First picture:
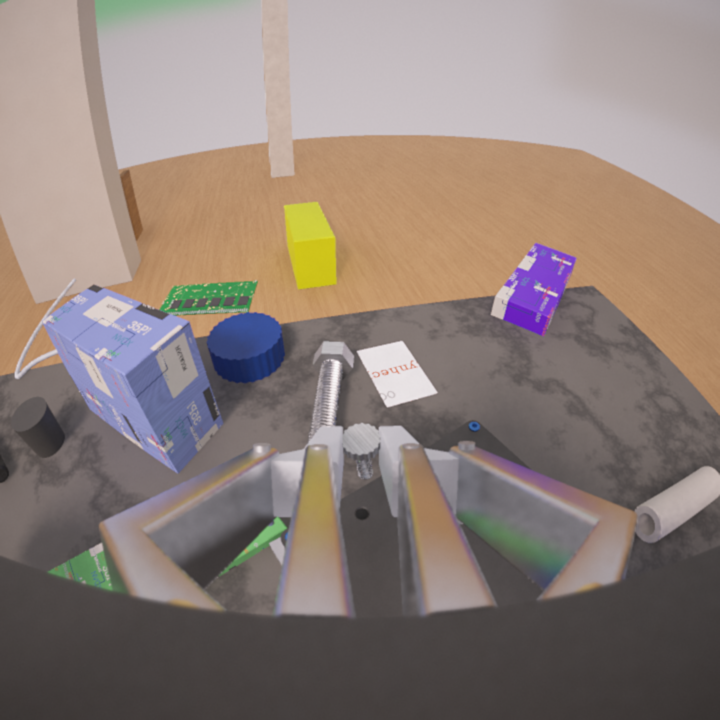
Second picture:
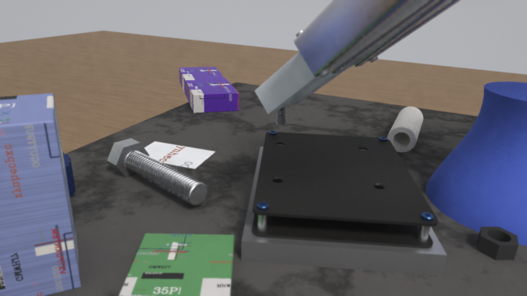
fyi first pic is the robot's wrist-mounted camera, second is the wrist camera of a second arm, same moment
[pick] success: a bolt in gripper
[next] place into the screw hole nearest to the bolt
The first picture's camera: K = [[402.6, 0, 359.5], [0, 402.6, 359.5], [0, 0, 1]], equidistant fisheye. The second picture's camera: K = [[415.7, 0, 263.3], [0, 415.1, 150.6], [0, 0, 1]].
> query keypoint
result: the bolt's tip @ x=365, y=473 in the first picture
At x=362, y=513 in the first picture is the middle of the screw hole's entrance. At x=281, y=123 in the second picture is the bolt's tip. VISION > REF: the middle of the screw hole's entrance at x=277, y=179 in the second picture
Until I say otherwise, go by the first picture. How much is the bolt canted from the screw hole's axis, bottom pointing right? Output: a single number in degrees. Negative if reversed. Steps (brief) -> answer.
Bottom at x=365, y=473
20 mm back along its center line: x=361, y=444
If it were straight, that would be at x=366, y=444
The difference has a component of 4.8 px left
At about 2.72 px/mm, that's 4.8 / 2.72 = 1.8 mm
Its rear end leans asin(1.8 / 20) = 5° that way, so its bottom points right
=> 5
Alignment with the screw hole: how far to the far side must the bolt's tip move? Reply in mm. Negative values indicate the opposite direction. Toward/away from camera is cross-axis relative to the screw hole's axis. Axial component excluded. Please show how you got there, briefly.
The first picture: bottom at x=365, y=473, screw hole at x=362, y=513
The second picture: bottom at x=281, y=123, screw hole at x=277, y=179
Let g be the gap along the axis, d the offset away from the first picture's camera, and s the offset to the right in the first picture
s ≈ 0.8 mm
In the first picture it looks 16.3 mm out along the axis: 0.44 g + 0.9 d = 16.3
In the second picture it looks 33.1 mm out along the axis: 0.9 g + 0.27 d + 0.35 s = 33.1
Solving: g = 36.4 mm, d = 0.3 mm
=> -0.3
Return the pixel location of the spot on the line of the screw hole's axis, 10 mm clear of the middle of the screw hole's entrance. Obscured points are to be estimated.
x=362, y=503
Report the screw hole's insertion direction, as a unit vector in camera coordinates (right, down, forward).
[-0.01, 0.75, 0.67]
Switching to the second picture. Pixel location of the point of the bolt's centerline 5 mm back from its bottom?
x=281, y=115
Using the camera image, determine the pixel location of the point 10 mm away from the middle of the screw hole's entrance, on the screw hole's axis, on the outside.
x=278, y=165
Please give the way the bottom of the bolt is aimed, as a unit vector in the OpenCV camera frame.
[0.02, 0.90, 0.44]
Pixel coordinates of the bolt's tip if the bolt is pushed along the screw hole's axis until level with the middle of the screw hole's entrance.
x=278, y=179
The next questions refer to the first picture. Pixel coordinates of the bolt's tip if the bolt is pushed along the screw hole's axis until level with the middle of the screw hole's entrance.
x=363, y=513
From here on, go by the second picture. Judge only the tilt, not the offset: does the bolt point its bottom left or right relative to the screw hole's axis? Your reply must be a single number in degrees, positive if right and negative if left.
3
